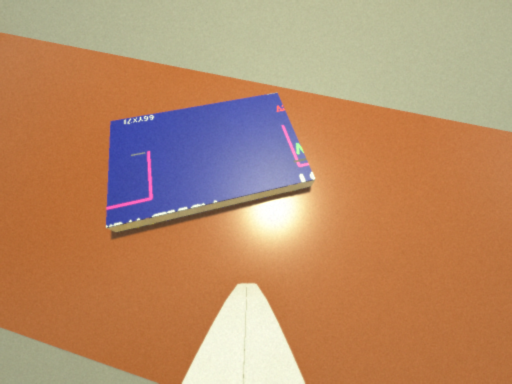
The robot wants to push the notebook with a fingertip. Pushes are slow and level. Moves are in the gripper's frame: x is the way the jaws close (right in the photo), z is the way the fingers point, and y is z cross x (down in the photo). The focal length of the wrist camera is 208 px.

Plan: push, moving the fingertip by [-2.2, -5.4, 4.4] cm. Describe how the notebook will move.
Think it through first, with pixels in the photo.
The push goes from [247, 287] to [216, 178].
In the photo, it goes mostly up.
The center of mass is at [208, 153].
The push's line passes through the center of mass.
Pushing up, through the center of mass, slides it with almost no turn.
Answer: It slides along with almost no turn.
